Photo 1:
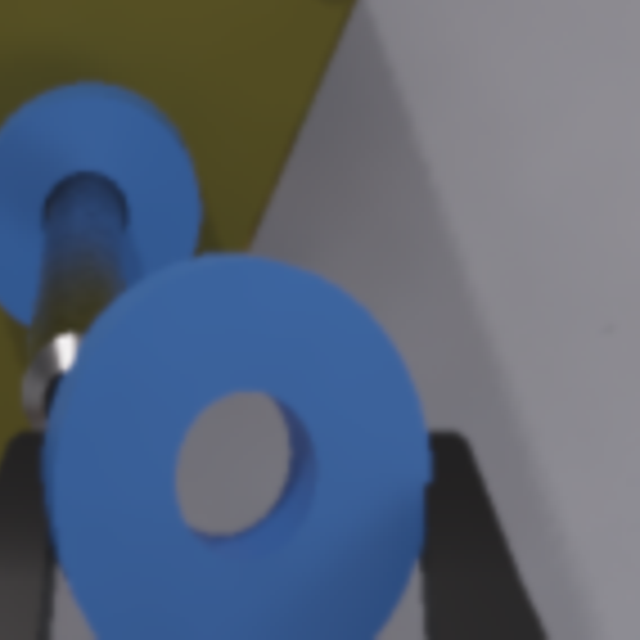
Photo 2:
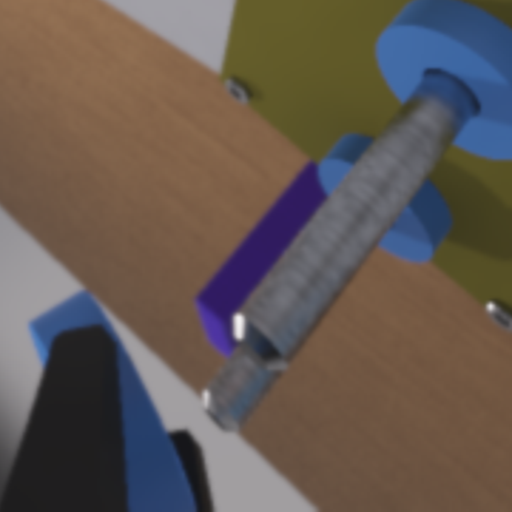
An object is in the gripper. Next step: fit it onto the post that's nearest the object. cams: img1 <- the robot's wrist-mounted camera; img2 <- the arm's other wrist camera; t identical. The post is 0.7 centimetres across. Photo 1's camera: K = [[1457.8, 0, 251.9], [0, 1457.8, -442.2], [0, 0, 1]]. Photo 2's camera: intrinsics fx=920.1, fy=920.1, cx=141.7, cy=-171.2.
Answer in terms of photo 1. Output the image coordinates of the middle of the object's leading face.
(224,454)

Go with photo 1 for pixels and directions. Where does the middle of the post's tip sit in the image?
(74,400)

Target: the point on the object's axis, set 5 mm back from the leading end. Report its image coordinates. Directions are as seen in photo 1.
(243,470)

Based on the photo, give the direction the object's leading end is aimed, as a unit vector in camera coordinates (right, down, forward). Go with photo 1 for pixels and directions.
[-0.23, 0.37, 0.90]

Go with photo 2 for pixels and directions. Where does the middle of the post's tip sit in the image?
(251,353)

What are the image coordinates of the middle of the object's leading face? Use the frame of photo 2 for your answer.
(136,399)

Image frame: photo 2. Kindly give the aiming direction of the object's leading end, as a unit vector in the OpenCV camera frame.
[0.86, -0.36, 0.36]

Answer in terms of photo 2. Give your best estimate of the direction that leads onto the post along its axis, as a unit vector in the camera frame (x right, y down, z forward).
[0.68, -0.55, 0.48]

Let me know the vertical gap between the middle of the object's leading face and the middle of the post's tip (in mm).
11.9

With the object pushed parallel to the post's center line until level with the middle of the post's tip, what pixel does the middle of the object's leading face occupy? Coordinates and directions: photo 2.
(219,297)

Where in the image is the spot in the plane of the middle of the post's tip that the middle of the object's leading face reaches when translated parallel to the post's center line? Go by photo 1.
(210,369)

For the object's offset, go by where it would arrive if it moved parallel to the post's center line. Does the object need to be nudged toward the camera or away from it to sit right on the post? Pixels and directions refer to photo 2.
Away from it

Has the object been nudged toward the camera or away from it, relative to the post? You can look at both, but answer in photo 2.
Toward it

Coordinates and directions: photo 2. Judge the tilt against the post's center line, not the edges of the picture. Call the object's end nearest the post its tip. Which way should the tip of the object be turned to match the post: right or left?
Left

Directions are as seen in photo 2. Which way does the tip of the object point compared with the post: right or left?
Right

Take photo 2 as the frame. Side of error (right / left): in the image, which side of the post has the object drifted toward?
Left
